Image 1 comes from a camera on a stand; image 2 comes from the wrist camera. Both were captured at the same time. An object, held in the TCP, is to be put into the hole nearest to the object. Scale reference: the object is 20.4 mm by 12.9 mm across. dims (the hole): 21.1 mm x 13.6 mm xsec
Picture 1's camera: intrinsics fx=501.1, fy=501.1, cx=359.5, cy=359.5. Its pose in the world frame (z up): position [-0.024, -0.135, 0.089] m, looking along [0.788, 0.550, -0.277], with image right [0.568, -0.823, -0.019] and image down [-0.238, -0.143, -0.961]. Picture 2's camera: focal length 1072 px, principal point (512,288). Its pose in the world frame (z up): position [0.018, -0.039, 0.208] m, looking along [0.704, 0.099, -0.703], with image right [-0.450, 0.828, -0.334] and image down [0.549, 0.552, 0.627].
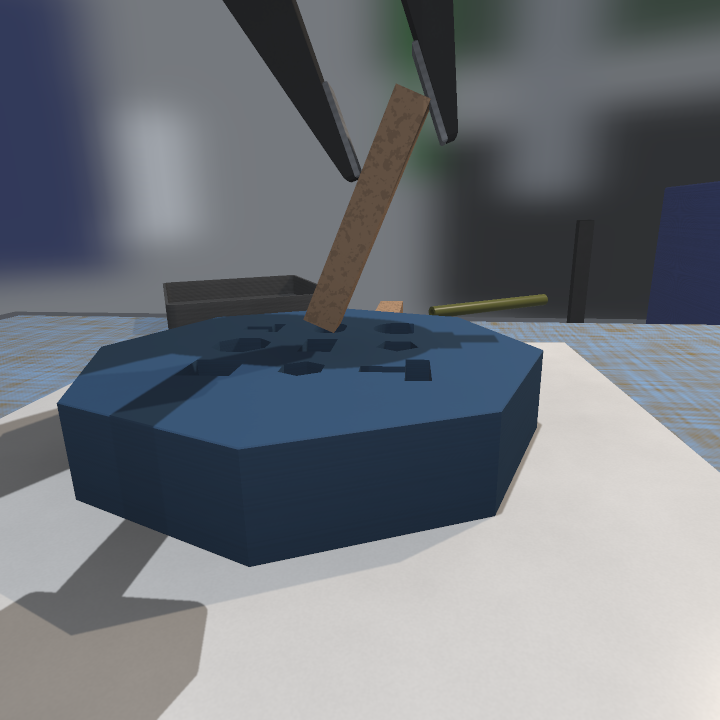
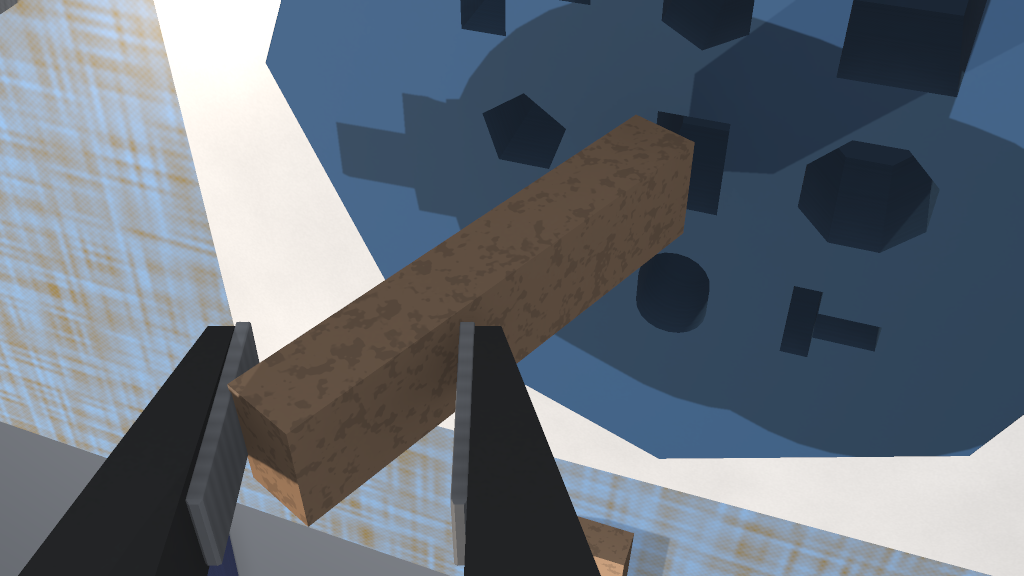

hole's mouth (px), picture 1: (318,345)
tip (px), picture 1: (323,321)
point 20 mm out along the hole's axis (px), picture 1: (316,297)
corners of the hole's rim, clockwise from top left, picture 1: (307,339), (337,339), (330,351), (296,351)
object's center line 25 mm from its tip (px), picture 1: (346,264)
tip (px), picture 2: (660,174)
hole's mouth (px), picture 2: (688,164)
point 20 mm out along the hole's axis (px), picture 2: (663,225)
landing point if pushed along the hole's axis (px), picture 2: (673,142)
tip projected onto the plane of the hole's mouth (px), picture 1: (324,347)
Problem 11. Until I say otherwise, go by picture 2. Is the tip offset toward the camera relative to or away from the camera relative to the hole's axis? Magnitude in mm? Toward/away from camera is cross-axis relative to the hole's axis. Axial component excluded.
toward, 3 mm
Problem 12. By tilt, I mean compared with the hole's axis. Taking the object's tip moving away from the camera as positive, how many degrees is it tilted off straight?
-7°
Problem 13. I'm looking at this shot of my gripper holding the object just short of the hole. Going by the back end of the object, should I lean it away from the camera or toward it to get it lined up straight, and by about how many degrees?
Toward the camera, 7°
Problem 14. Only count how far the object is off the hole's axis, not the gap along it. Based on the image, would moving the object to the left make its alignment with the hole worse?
Yes
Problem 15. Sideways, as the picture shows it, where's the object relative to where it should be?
Too far left
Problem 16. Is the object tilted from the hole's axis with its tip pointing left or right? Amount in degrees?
right, 23 degrees
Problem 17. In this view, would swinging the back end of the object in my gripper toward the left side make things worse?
Yes
